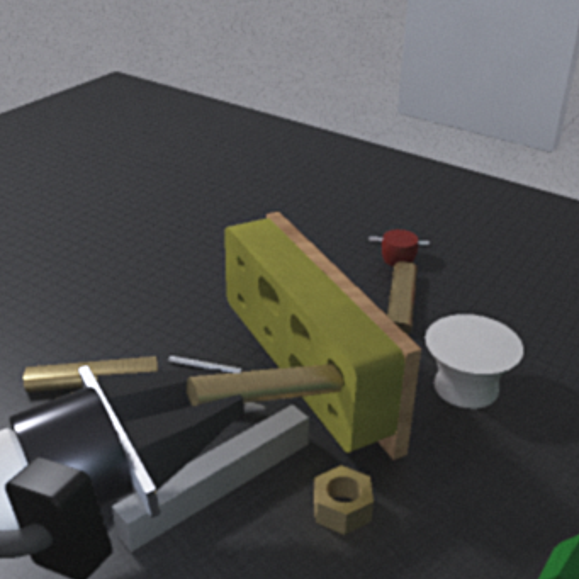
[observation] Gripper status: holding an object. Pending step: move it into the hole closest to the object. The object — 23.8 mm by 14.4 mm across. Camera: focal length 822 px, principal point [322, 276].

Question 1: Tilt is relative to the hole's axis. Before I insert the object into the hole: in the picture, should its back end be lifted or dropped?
Dropped
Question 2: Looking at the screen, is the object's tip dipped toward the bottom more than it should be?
Yes
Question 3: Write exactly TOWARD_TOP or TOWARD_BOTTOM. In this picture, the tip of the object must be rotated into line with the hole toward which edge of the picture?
TOWARD_TOP
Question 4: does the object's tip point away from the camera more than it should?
yes
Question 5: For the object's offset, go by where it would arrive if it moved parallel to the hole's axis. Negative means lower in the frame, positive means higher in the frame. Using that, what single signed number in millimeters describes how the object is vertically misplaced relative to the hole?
-3 mm
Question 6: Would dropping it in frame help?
No
